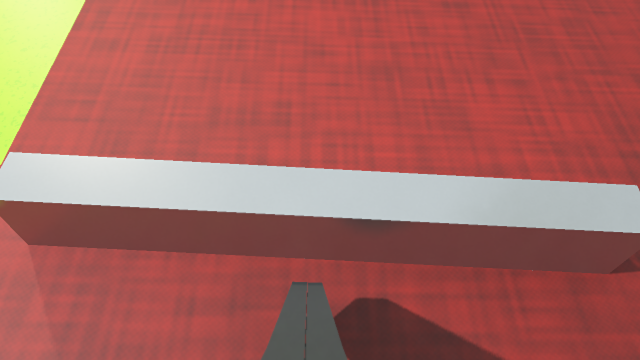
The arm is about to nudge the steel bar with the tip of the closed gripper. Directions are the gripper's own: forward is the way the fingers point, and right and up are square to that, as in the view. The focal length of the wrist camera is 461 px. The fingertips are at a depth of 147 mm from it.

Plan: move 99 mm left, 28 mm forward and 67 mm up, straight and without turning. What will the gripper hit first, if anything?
The steel bar

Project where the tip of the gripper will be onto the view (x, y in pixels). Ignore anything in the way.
(34, 80)

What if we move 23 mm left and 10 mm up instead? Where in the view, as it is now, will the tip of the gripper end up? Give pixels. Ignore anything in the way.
(235, 272)

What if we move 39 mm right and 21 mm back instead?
(445, 339)

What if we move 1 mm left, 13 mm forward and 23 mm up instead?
(305, 223)
